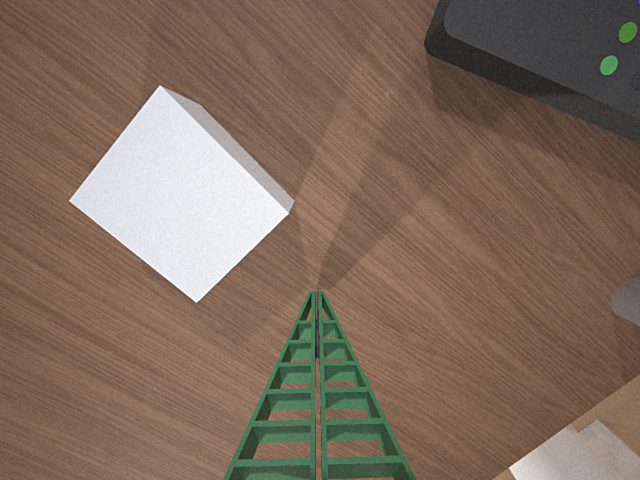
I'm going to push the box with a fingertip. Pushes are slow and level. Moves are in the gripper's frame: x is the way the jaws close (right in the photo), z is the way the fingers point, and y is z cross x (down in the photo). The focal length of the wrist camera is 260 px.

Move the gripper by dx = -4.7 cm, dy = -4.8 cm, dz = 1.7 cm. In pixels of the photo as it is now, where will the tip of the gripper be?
(225, 212)

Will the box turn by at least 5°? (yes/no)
no
